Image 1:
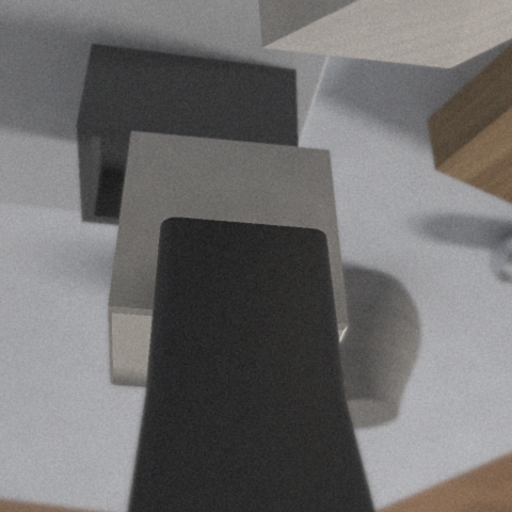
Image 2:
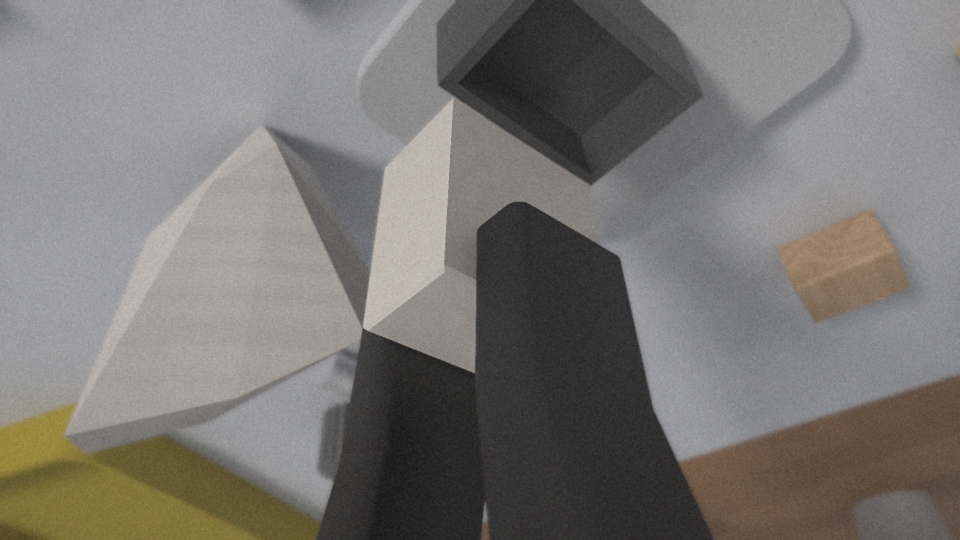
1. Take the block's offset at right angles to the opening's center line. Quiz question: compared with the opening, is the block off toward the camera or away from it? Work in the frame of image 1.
Toward it
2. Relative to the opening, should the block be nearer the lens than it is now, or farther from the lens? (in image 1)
Farther
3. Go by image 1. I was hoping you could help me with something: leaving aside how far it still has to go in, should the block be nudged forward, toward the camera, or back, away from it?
back
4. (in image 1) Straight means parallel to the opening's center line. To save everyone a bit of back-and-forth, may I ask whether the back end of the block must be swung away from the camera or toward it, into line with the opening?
Away
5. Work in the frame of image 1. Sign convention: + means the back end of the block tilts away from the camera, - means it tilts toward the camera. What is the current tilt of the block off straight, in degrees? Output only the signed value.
-5
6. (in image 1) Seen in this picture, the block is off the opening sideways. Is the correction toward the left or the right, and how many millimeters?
Toward the left, 8 mm
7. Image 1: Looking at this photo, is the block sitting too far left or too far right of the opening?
It's sitting too far right.
